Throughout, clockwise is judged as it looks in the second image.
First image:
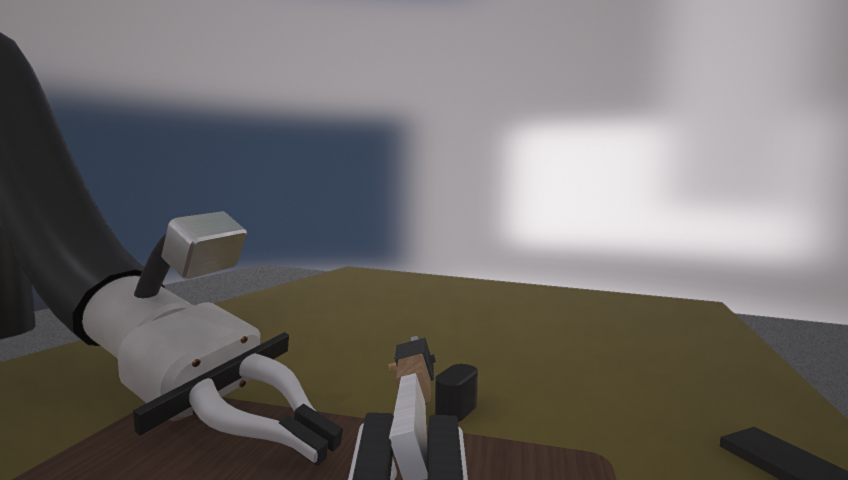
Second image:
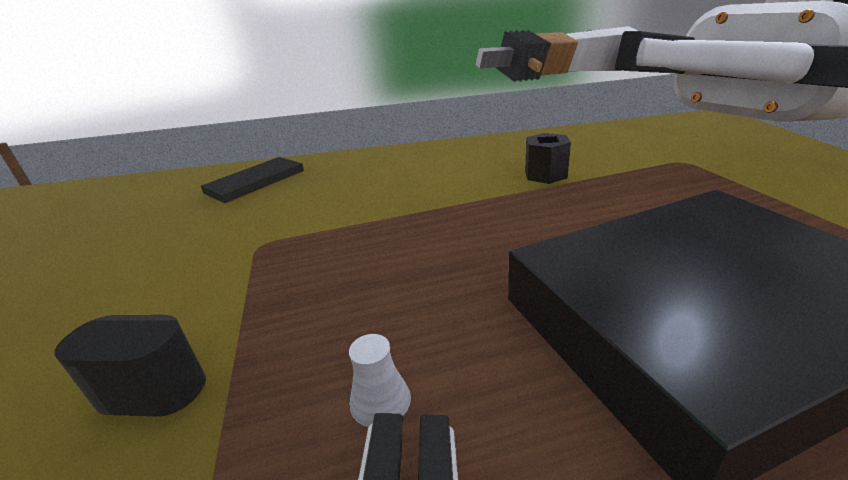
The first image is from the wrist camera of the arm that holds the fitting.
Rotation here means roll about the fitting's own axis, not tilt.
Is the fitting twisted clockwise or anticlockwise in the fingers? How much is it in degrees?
Clockwise, 18.2°
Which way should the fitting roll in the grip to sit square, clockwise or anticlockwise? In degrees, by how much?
Anticlockwise, 18.2°
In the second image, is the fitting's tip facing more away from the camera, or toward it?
Toward
